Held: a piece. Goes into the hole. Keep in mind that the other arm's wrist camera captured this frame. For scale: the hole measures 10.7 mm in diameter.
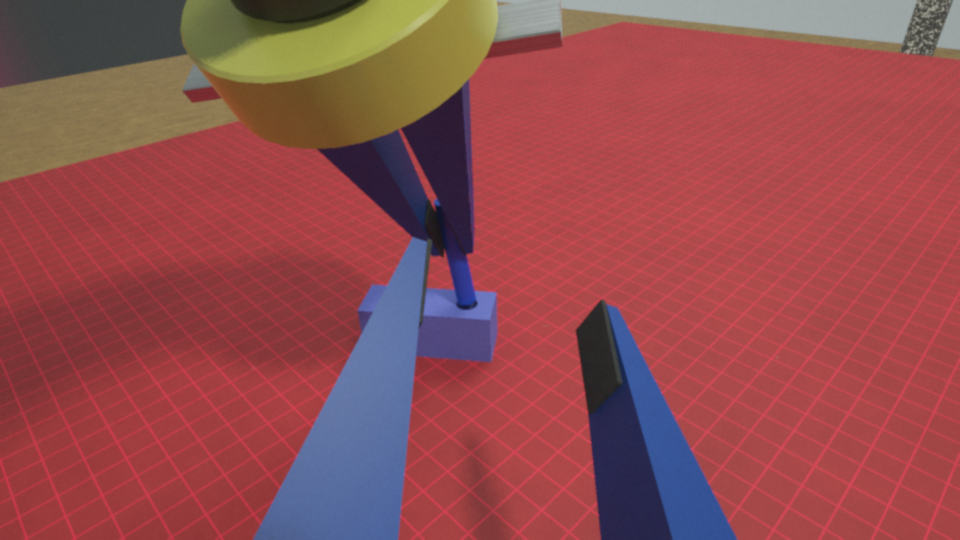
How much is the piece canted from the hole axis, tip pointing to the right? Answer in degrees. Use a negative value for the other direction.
8
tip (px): [466, 299]
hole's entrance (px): [466, 303]
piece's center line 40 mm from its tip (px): [450, 227]
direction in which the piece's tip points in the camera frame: [0.17, 0.84, 0.52]
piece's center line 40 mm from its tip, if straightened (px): [462, 226]
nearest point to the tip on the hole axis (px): [466, 299]
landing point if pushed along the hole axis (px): [466, 303]
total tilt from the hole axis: 8°
